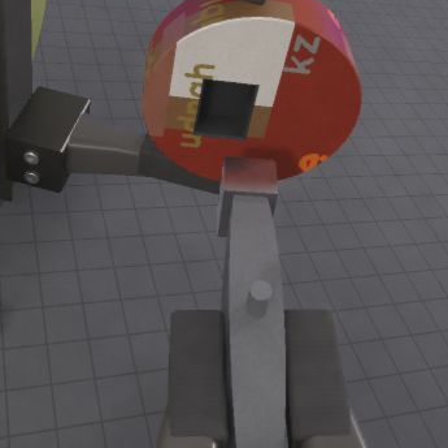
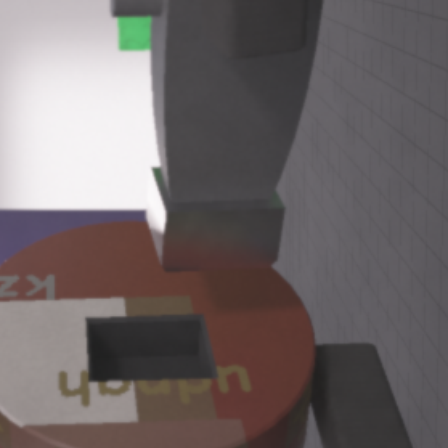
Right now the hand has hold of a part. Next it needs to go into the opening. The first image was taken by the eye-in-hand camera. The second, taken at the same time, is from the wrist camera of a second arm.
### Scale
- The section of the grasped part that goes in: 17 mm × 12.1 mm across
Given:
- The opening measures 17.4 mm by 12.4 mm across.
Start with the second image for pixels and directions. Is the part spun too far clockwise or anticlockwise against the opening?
anticlockwise

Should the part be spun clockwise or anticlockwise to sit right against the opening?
clockwise

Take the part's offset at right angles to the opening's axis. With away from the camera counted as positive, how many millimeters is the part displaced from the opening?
7.7 mm

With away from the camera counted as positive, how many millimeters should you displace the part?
-7.7 mm

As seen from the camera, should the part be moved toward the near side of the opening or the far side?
near

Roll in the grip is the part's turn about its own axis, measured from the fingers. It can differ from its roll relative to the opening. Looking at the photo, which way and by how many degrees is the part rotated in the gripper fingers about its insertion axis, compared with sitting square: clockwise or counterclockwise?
clockwise, 4°

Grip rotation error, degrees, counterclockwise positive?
-4°

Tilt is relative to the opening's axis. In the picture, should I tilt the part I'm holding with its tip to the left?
No

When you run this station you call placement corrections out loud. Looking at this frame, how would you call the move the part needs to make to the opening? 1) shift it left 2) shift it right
1

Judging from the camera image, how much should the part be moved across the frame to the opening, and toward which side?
8.5 mm toward the left

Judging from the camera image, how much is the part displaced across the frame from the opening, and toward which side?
8.5 mm toward the right
